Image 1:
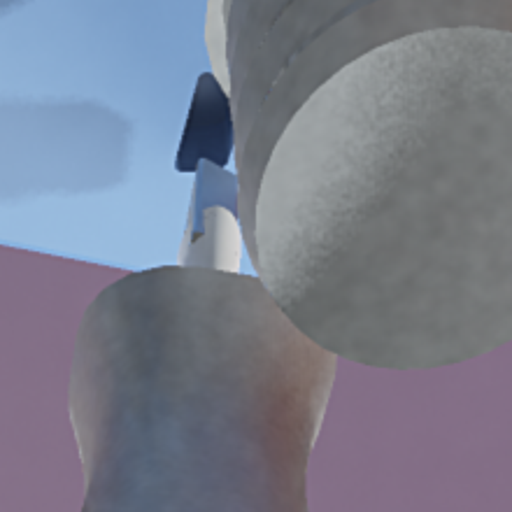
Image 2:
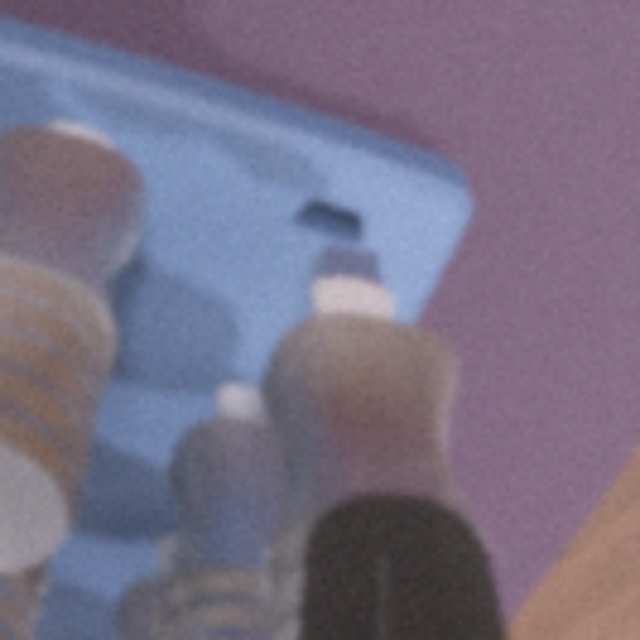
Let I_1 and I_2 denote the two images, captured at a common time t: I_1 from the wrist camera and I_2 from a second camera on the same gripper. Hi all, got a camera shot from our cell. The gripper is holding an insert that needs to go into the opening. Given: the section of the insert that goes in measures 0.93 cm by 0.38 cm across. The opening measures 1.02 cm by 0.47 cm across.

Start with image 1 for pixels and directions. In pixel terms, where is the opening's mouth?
[211, 127]
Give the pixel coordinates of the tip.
[211, 204]
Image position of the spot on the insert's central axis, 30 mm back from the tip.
[197, 442]
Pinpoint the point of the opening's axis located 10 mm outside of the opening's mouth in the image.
[215, 189]
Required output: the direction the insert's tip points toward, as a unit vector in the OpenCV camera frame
[0.01, -0.72, 0.69]
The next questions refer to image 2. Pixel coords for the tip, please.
[349, 258]
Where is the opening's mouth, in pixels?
[330, 220]
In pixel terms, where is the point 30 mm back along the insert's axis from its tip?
[362, 425]
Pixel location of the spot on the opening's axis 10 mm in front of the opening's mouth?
[331, 260]
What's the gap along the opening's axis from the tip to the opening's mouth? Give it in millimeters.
8.6 mm
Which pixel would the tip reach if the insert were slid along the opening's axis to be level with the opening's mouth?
[348, 223]
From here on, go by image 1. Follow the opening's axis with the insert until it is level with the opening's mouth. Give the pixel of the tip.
[208, 150]
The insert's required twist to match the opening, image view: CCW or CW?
CW
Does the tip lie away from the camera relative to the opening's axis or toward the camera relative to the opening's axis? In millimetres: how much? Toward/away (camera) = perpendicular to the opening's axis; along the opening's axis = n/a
Away, 2.3 mm
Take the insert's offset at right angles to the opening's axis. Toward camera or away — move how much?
2.3 mm toward the camera.
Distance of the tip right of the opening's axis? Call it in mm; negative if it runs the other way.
-0.4
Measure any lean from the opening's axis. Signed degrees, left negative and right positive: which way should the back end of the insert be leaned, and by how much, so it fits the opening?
+3.9°
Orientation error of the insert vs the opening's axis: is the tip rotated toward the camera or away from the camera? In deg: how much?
Toward, 1.5°
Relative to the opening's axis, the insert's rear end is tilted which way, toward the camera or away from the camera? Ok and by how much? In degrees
Away, 1.5°
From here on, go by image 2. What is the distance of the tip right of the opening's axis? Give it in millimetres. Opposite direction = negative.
2.3
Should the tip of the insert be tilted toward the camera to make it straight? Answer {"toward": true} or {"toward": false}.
{"toward": false}
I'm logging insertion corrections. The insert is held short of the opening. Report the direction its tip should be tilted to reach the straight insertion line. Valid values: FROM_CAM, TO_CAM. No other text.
FROM_CAM
